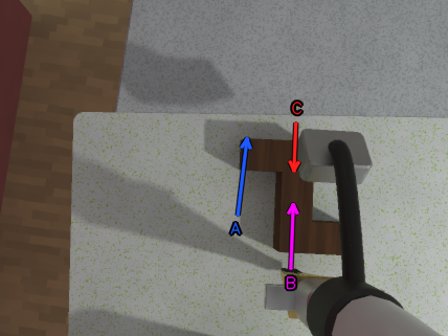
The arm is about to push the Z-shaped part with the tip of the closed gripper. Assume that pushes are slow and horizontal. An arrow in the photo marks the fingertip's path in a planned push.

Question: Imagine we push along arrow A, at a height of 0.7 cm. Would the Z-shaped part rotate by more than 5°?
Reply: Yes

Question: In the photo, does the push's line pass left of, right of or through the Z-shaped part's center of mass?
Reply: Left of it

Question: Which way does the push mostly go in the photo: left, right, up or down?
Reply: up
